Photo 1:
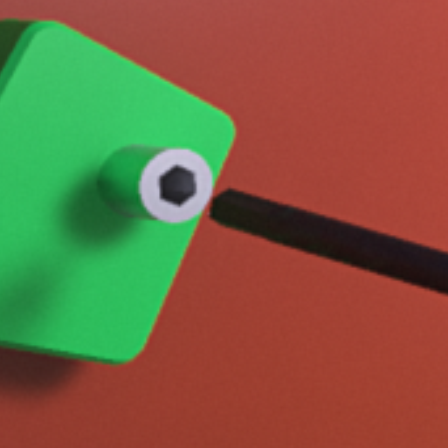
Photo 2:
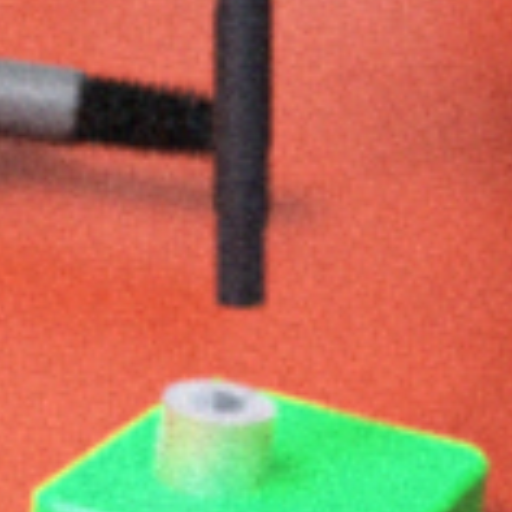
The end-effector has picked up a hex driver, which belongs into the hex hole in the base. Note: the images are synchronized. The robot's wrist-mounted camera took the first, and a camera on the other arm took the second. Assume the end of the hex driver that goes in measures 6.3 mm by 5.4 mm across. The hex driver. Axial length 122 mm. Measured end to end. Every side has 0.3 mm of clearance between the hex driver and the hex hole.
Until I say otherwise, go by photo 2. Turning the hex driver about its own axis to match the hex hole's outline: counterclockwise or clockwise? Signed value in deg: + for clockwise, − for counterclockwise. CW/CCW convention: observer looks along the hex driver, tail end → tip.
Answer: -7

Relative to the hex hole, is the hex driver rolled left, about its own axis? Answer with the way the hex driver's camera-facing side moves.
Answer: Yes

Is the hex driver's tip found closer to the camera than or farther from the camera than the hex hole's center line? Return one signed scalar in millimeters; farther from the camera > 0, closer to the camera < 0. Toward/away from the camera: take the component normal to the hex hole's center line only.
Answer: 2

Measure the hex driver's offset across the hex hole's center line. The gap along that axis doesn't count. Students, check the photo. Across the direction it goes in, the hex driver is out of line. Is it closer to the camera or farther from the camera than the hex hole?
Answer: Farther

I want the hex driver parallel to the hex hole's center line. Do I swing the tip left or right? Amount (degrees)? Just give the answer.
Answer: Left, 7°

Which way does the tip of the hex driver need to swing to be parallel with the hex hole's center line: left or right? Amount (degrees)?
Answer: Left, 7°

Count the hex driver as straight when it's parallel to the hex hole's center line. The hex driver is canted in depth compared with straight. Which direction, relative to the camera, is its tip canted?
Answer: Toward the camera

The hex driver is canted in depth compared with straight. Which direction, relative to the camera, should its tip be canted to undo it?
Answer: Away from the camera
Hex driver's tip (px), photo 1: [222, 206]
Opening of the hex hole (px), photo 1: [177, 185]
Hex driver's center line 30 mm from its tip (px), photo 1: [394, 257]
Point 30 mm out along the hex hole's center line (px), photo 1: [333, 204]
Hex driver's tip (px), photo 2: [240, 305]
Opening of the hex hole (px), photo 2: [220, 402]
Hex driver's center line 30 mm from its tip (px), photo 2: [243, 22]
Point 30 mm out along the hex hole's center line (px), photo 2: [255, 130]
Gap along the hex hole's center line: 10 mm
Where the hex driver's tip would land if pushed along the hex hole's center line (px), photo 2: [228, 395]
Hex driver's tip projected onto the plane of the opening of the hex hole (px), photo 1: [171, 199]

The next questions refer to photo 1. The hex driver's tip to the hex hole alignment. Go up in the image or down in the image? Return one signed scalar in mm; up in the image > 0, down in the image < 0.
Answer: 2

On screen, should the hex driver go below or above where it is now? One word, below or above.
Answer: above
